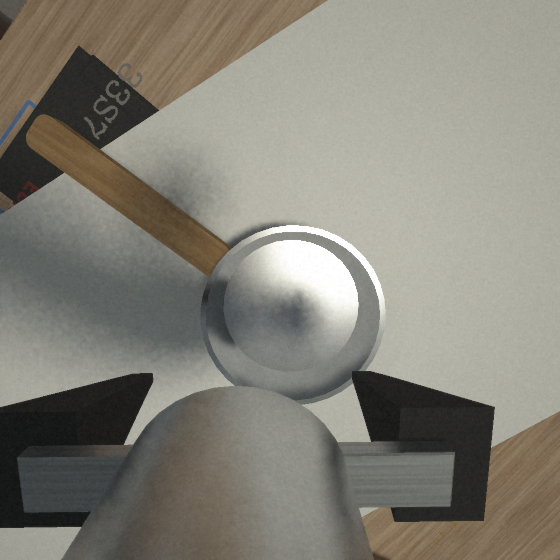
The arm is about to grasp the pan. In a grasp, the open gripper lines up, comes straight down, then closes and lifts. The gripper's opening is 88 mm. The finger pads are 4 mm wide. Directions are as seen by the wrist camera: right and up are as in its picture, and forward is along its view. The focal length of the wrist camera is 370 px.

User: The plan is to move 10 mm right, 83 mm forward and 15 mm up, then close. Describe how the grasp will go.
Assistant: A finger hits the pan on the way in.
